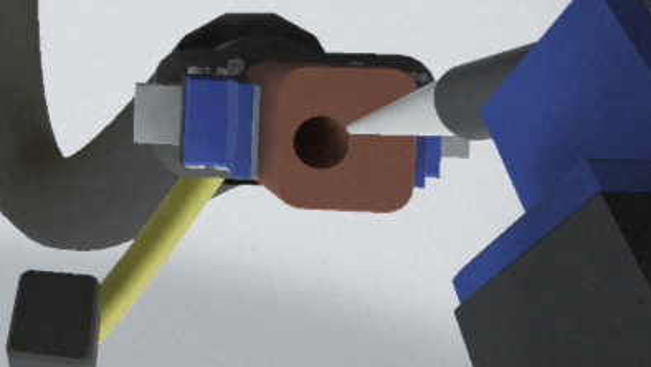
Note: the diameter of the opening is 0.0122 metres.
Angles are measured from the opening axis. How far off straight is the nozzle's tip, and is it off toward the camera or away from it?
4°, toward the camera

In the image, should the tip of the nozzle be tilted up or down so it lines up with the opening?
up

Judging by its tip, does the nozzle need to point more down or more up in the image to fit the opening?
up

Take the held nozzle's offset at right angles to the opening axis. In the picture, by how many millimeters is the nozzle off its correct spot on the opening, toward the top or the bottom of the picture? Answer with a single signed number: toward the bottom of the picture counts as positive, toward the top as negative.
-5 mm
